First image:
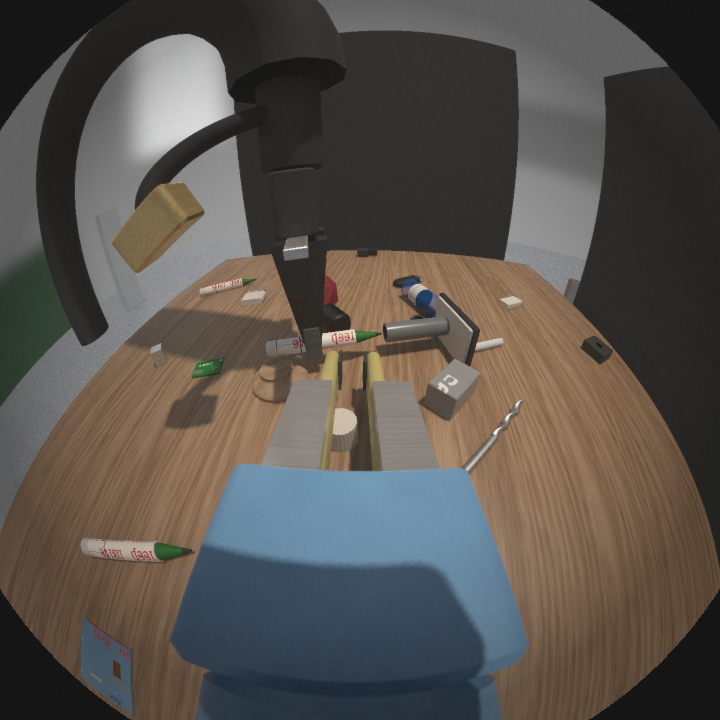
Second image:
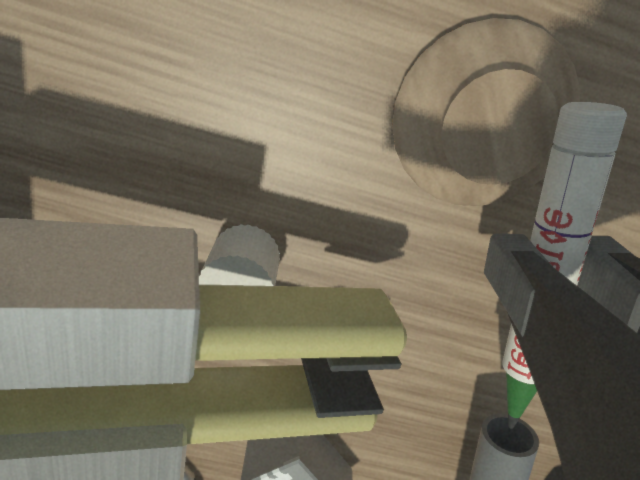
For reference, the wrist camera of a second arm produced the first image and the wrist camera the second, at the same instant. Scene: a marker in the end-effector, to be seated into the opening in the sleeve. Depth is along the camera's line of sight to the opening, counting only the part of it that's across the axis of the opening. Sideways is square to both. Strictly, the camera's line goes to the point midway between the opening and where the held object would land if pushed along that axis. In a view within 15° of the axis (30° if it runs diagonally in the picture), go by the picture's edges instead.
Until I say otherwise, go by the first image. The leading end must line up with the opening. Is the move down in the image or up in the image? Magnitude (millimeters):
0.3 mm up

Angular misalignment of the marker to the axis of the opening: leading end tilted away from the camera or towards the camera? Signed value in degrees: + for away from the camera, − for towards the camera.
0

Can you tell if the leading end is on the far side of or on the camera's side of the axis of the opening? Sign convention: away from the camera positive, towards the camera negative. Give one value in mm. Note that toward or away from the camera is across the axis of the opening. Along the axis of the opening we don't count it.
0.0
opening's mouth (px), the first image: [385, 332]
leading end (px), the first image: [381, 333]
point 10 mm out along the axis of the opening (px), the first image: [374, 334]
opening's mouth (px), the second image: [510, 434]
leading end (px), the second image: [510, 427]
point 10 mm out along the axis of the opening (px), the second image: [516, 411]
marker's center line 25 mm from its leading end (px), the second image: [526, 366]
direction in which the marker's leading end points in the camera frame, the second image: [-0.01, 0.90, 0.44]
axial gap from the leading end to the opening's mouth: 3.0 mm
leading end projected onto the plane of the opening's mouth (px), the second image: [509, 433]
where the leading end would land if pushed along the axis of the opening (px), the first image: [385, 333]

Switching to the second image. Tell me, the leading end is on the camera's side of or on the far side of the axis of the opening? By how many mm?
0.1 mm to the far side
